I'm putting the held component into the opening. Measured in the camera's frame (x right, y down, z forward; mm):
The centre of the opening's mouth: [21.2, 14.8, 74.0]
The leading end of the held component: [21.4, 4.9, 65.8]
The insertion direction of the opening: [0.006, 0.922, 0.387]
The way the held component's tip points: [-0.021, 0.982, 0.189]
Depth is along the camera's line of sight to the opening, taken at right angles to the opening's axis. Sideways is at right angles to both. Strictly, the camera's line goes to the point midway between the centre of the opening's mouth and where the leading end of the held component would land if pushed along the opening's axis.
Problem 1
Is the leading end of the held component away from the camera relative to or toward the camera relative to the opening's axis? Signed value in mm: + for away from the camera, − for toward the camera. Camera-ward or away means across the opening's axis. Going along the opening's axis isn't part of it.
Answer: -3
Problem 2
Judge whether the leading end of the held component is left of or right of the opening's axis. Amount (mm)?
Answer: Right, 1 mm
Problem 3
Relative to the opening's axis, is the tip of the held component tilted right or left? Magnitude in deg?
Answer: Right, 2°
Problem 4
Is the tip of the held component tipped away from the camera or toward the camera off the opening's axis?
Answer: Toward
